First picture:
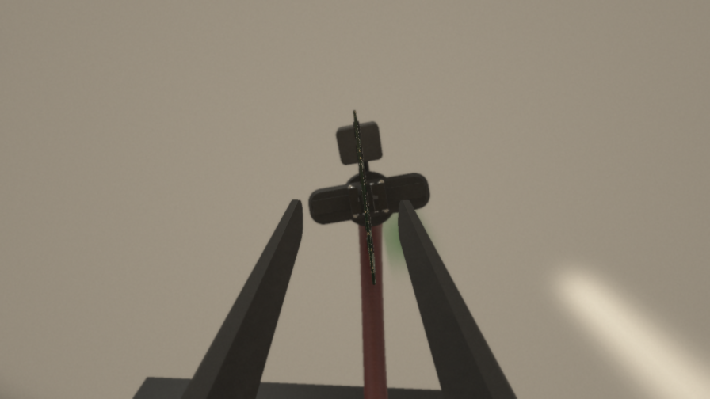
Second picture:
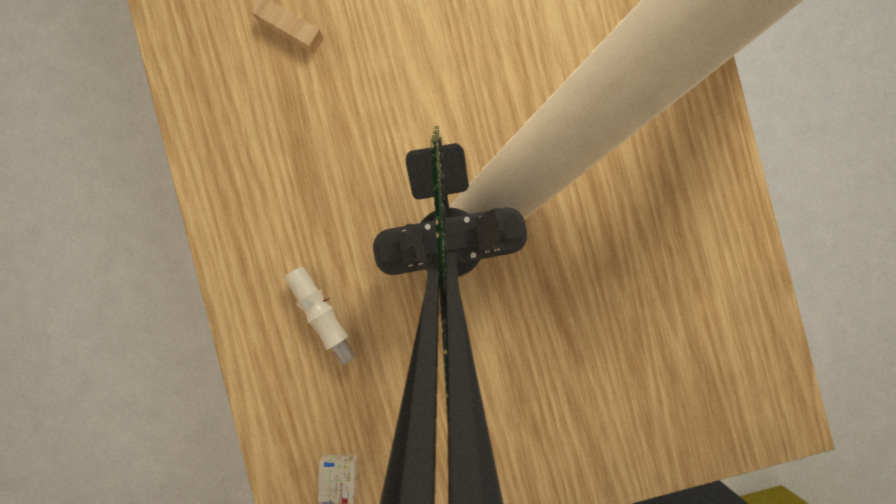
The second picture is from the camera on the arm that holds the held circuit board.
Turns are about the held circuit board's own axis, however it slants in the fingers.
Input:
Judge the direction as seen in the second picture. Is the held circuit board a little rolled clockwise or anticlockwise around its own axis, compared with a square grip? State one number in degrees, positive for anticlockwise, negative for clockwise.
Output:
3.1

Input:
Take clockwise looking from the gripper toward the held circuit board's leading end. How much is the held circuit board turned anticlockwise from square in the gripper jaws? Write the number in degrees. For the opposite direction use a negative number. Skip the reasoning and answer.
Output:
3.1

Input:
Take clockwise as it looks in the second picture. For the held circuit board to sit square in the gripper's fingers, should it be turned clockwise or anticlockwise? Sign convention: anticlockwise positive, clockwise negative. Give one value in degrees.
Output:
-3.1
